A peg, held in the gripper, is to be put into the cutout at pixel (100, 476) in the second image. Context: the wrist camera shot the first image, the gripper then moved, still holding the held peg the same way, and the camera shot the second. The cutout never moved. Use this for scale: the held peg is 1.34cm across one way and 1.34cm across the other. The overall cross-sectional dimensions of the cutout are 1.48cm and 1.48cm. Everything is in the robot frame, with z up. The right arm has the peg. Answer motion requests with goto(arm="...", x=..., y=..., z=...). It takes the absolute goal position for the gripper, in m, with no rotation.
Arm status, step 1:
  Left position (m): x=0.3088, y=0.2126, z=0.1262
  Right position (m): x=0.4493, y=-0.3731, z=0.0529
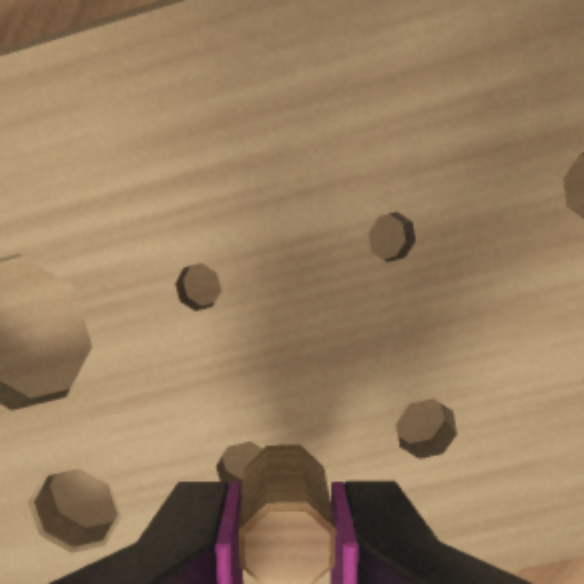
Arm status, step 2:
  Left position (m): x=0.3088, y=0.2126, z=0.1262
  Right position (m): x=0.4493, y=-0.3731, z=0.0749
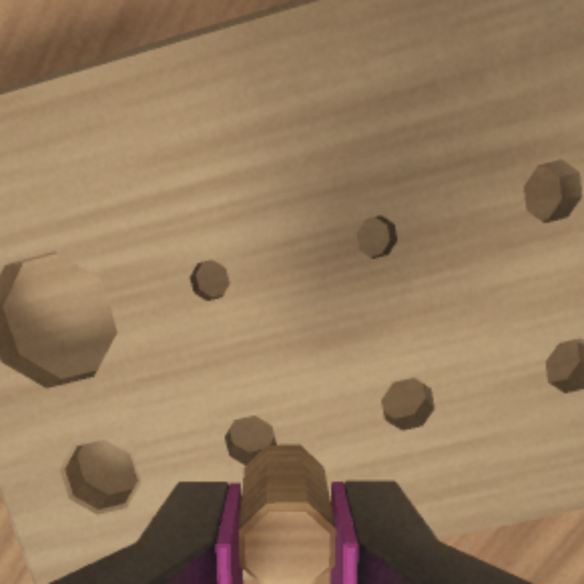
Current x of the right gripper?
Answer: 0.4493 m
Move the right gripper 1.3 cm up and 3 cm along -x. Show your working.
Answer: Now at x=0.4493, y=-0.3731, z=0.0749
Move by x=-0.0300, y=0.0000, z=0.0130
x: 0.4493 - 0.0300 = 0.4193
y: -0.3731 + 0.0000 = -0.3731
z: 0.0749 + 0.0130 = 0.0879
Answer: goto(arm="right", x=0.4193, y=-0.3731, z=0.0879)
